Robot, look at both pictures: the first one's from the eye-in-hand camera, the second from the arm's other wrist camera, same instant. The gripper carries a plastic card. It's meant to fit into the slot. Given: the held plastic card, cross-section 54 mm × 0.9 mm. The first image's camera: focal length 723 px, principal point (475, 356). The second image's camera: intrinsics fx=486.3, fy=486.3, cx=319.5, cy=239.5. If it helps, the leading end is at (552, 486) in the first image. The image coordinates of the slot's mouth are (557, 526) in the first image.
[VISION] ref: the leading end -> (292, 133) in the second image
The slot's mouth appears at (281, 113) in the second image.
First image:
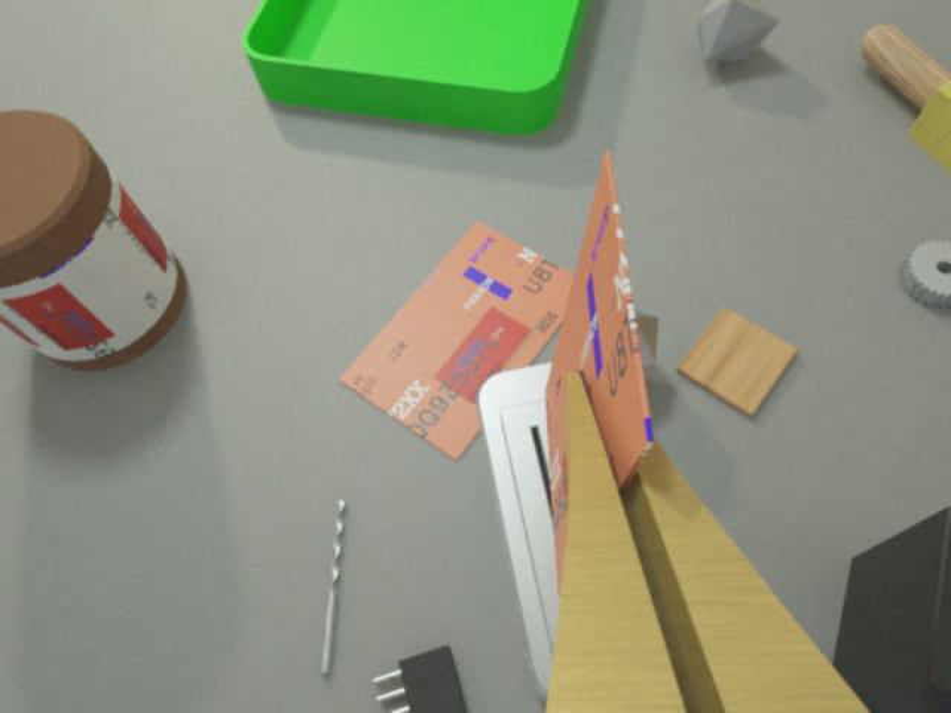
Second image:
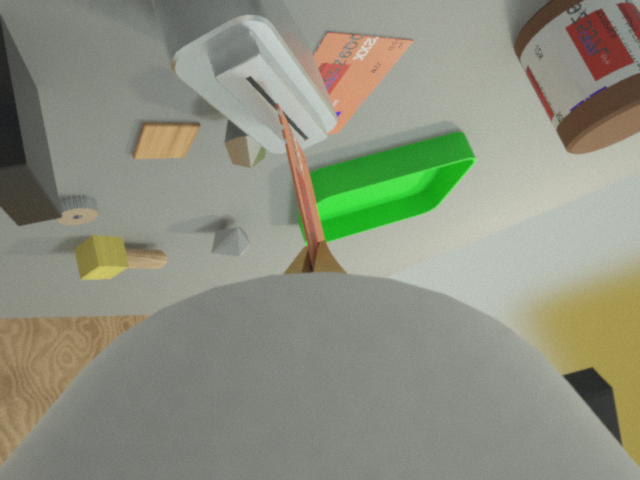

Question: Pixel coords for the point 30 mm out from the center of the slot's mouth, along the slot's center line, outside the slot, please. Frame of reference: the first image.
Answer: (561, 491)

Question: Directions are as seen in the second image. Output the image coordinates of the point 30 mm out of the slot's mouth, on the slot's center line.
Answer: (306, 184)

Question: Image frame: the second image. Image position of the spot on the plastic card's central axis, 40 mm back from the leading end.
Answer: (315, 232)

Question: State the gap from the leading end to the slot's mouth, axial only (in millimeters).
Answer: 4.7 mm

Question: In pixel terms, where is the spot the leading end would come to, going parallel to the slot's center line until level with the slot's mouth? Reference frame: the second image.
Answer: (288, 123)

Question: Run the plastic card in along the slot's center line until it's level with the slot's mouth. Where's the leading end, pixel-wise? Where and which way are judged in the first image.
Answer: (551, 491)

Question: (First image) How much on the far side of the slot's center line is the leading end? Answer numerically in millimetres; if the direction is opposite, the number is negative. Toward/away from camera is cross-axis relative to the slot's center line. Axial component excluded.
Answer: 8.7

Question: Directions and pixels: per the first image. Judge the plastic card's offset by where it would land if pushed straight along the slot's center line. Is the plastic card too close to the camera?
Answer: No.

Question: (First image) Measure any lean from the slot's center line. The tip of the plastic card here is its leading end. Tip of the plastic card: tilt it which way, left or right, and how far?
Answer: 6° to the right

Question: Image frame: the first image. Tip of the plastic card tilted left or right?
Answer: Left

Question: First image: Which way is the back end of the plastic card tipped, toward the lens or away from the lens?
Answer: Away from the lens

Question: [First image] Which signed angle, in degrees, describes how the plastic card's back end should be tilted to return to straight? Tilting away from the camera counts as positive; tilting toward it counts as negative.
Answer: -5°

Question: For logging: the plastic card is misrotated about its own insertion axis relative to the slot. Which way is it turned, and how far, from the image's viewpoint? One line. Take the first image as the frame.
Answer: clockwise 10 degrees

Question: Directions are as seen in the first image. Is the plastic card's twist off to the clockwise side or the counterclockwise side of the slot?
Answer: clockwise
